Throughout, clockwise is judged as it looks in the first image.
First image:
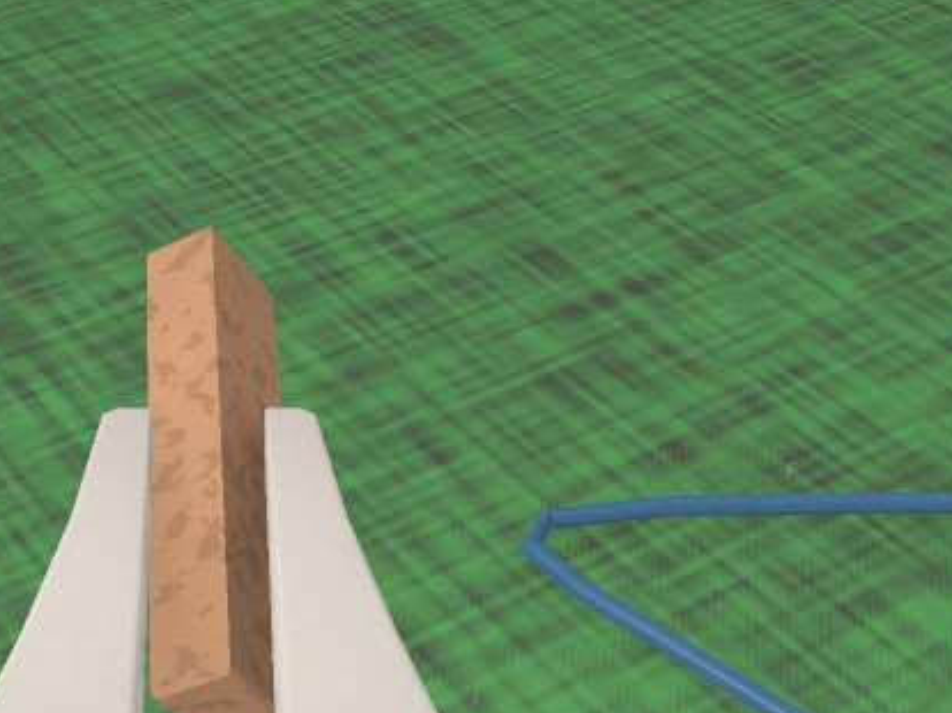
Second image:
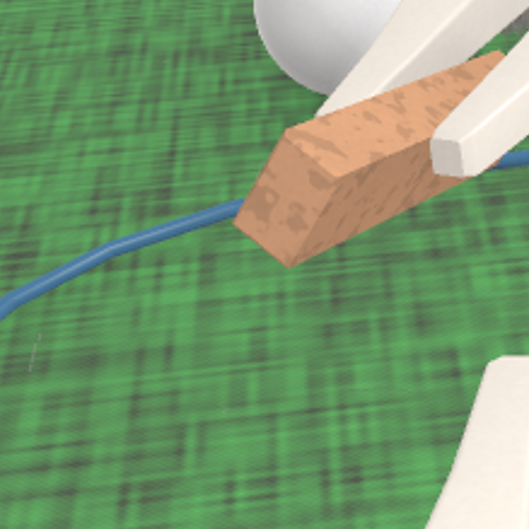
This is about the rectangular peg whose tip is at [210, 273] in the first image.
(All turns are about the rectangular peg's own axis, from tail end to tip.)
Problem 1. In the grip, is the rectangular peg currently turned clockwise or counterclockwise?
Counterclockwise

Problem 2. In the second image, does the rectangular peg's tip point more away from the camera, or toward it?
Toward

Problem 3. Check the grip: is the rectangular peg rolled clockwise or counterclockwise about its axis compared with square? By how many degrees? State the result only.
31° counterclockwise
